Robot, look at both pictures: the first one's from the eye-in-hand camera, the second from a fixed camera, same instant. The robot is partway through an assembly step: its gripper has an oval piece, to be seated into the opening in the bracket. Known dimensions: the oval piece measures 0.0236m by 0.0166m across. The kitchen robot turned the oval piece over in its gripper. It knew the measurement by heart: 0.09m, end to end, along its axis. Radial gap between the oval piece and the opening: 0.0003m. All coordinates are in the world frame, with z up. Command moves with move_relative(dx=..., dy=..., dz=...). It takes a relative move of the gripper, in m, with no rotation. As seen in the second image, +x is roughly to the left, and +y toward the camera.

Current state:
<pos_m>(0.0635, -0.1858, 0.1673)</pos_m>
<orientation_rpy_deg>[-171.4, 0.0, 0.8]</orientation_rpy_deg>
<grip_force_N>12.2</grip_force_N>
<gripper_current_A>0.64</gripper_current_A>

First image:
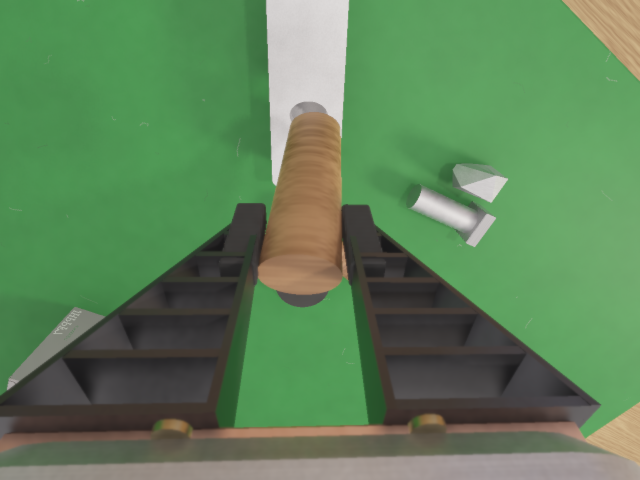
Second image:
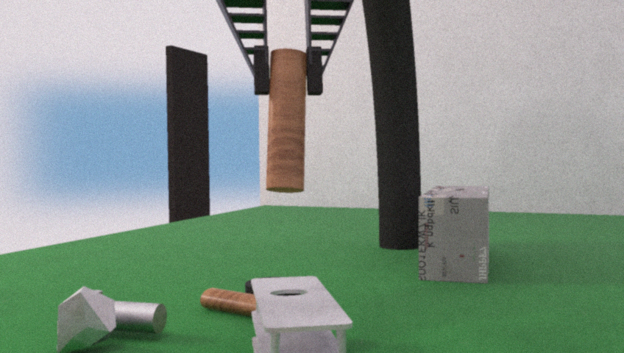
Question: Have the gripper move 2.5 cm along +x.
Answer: move_relative(dx=0.0250, dy=0.0000, dz=0.0000)

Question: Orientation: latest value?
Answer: [-171.4, 0.0, 0.8]
